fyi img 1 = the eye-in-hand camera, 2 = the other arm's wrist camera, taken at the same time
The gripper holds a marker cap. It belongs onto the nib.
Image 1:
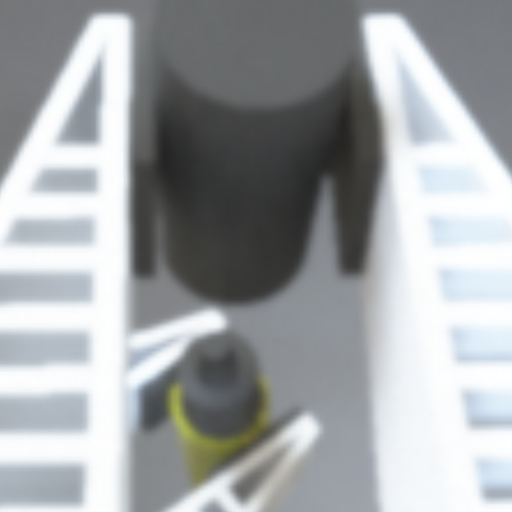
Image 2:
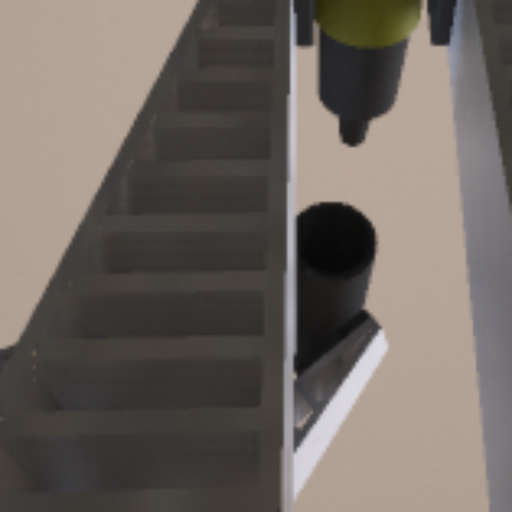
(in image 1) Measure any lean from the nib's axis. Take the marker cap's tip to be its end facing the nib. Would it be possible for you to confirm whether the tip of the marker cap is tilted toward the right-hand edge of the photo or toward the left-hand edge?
It is tilted toward the left-hand edge.

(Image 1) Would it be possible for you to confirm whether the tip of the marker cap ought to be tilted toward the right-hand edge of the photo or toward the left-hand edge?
It ought to be tilted toward the right-hand edge.

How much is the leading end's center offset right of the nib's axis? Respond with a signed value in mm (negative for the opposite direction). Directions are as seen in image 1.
3

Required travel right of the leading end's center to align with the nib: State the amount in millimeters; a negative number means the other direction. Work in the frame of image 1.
-3
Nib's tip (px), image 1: (214, 344)
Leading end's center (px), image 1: (234, 238)
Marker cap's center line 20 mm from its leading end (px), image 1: (244, 141)
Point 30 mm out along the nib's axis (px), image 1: (202, 247)
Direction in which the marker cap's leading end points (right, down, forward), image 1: [-0.03, 0.35, 0.94]
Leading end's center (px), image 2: (332, 239)
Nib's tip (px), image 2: (352, 136)
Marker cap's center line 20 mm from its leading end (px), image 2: (323, 296)
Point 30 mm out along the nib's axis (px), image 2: (339, 255)
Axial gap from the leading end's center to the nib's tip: 30 mm
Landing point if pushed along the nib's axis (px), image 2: (343, 120)
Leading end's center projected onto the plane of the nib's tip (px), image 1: (240, 336)

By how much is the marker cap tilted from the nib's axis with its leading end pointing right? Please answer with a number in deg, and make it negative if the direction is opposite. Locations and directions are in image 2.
2

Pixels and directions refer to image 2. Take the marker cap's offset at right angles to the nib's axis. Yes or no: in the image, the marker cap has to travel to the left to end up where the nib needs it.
No

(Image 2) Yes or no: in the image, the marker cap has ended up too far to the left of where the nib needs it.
Yes
